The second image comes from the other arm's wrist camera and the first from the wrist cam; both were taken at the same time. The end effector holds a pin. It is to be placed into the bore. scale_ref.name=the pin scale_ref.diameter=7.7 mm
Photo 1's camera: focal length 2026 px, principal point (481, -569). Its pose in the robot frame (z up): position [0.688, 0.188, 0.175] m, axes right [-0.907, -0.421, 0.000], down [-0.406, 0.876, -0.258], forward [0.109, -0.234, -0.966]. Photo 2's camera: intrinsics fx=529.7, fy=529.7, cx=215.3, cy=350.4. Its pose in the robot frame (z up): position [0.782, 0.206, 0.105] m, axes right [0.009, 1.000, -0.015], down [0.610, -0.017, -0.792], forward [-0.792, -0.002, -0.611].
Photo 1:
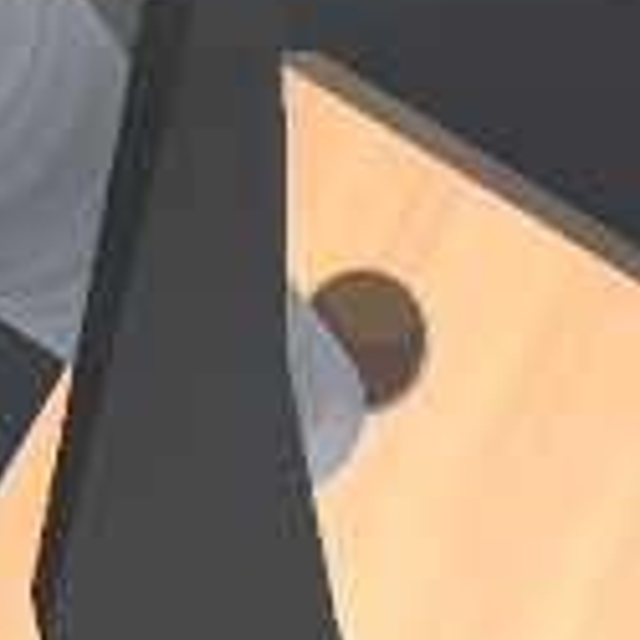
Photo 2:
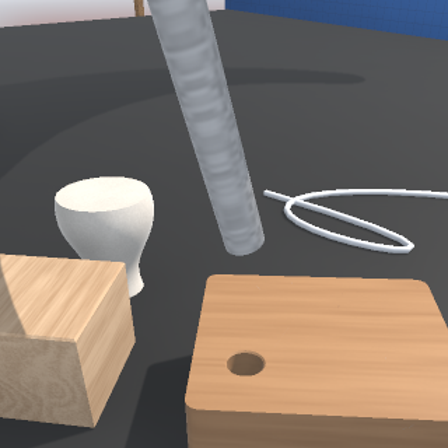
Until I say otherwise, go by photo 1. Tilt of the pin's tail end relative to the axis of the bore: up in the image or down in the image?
Up

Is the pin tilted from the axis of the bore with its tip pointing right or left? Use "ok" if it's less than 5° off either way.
ok

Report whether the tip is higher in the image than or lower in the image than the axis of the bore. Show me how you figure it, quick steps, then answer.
Tip at (291, 410), bore at (361, 339)
Gap along the axis ≈ 31.9 mm
Pushed straight in, it lands at (334, 312)
Its miss has a component of 27.5 px up in the image
Scale that way ≈ 16.0 px/mm
Offset = 27.5 / 16.0 = 1.7 mm
=> Higher
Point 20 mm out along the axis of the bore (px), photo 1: (341, 399)
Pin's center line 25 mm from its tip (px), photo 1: (210, 333)
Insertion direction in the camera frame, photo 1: [0.00, 0.26, 0.97]
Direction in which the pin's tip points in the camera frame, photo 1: [0.06, 0.54, 0.84]
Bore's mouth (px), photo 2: (245, 362)
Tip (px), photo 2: (244, 242)
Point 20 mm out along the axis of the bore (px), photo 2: (246, 288)
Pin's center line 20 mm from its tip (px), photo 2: (218, 146)
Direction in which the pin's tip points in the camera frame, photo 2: [0.26, 0.64, 0.72]
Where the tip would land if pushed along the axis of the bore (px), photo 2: (242, 369)

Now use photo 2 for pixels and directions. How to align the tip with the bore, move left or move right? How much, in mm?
0.6 mm right

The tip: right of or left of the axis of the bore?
Left

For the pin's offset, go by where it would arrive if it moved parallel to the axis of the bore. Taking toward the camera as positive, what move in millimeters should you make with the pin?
-2.5 mm

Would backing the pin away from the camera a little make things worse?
No
